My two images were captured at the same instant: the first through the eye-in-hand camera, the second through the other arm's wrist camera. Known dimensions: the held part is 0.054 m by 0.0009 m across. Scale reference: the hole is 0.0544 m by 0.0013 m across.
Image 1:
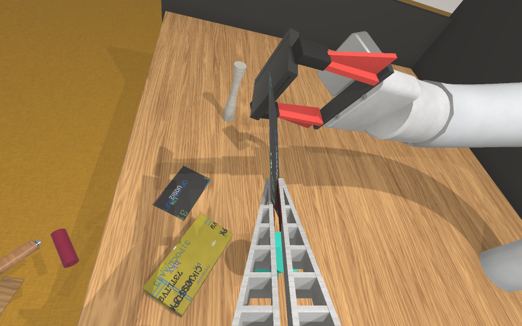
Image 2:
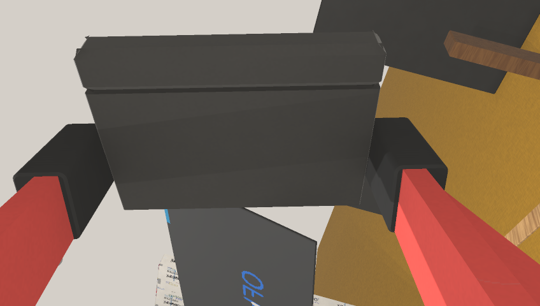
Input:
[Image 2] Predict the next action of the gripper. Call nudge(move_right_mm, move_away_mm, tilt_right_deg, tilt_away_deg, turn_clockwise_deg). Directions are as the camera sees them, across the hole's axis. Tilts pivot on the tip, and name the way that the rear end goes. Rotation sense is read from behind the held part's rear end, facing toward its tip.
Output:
nudge(3.9, -0.3, 0, 6, 35)
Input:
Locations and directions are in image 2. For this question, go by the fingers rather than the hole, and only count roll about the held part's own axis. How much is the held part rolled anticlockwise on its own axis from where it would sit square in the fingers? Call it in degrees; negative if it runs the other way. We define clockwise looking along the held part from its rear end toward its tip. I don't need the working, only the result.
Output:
+8.6
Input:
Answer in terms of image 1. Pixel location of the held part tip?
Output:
(273, 97)
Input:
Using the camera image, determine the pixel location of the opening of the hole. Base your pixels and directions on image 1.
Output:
(270, 98)
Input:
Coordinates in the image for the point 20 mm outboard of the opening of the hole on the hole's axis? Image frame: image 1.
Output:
(269, 120)
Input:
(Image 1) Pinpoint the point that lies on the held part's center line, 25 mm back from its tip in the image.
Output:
(274, 126)
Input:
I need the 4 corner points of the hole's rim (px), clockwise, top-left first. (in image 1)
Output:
(288, 76), (290, 77), (257, 116), (255, 116)
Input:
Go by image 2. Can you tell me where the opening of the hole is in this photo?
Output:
(242, 195)
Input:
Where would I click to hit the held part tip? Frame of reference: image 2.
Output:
(228, 201)
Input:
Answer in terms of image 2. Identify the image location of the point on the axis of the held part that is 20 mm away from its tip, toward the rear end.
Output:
(233, 252)
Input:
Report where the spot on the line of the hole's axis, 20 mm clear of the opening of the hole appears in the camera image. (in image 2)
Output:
(245, 243)
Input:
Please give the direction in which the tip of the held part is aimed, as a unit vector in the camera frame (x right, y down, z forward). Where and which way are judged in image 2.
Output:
[-0.02, -0.82, -0.58]
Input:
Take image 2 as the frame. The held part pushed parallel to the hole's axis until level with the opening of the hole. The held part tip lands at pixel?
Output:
(227, 196)
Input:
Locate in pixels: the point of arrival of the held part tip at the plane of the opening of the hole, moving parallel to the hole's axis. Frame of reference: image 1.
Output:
(273, 96)
